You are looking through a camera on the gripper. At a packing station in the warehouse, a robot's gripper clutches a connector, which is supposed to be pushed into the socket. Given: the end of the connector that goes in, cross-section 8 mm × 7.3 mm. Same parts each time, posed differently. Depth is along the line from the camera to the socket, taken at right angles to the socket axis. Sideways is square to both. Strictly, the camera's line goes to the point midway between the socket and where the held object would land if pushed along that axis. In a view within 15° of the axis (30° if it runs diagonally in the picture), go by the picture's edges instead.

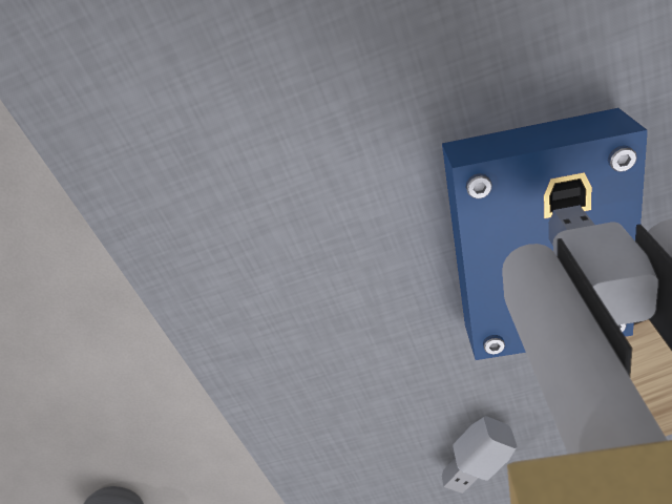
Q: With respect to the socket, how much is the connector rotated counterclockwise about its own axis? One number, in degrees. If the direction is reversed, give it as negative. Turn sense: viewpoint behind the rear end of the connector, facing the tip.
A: 0

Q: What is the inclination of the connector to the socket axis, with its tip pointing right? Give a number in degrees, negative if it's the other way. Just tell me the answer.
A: 0
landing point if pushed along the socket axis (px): (550, 198)
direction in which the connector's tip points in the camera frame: [0.00, -0.53, 0.85]

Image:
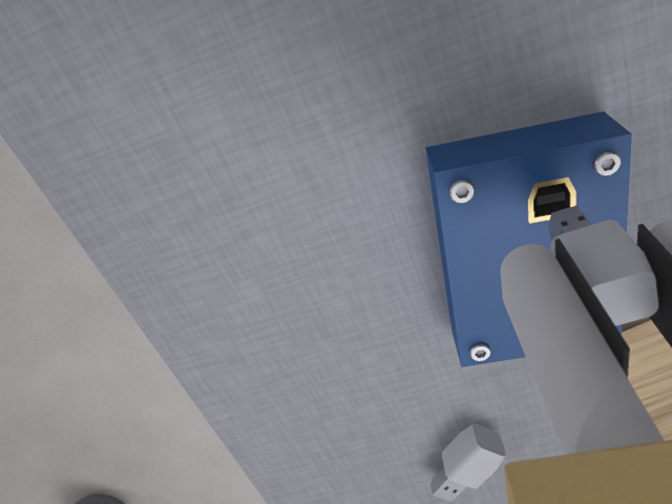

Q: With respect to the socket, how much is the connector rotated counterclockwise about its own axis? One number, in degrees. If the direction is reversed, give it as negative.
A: 9

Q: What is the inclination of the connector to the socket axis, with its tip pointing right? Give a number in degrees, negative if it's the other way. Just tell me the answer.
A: 0
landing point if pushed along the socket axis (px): (553, 204)
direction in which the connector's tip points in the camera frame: [0.00, -0.52, 0.85]

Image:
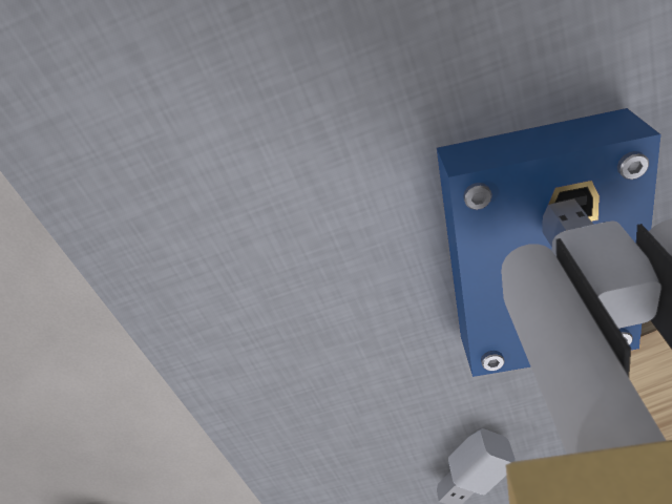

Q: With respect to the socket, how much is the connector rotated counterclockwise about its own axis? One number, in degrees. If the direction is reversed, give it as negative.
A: 0

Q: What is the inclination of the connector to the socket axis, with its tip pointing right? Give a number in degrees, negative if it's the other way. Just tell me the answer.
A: 0
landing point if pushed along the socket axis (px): (559, 213)
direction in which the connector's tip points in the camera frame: [-0.09, -0.61, 0.78]

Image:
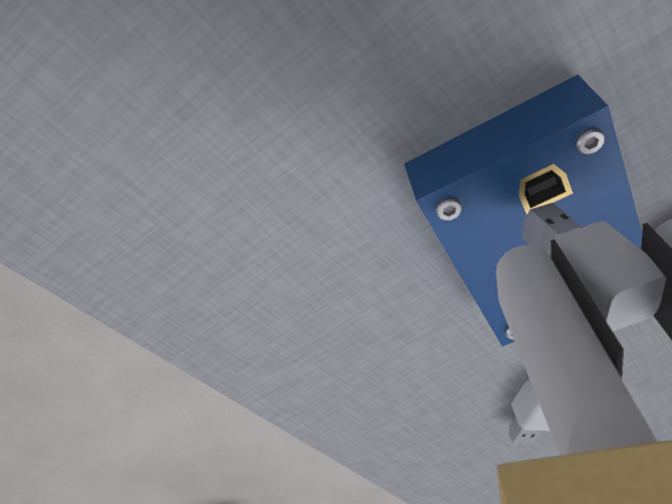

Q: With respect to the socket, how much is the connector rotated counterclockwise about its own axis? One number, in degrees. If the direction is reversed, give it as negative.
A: -24

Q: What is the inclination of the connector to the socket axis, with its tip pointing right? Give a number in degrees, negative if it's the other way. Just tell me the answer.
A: -13
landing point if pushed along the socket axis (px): (528, 200)
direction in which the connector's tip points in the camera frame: [-0.33, -0.57, 0.75]
